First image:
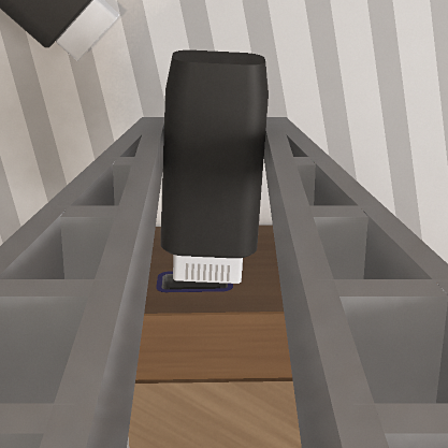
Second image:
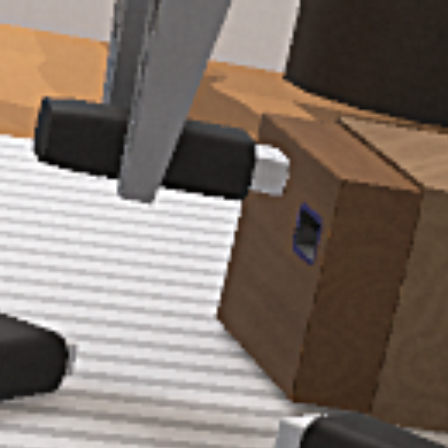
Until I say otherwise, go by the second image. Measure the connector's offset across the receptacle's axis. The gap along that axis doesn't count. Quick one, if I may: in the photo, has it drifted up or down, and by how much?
Up, 10 mm
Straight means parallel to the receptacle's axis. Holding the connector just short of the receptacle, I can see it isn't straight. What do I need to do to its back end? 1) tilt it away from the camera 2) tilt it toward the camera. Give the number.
2
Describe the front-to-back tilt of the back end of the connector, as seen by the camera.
Leaning away from the camera
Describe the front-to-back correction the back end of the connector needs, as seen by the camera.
Leaning toward the camera
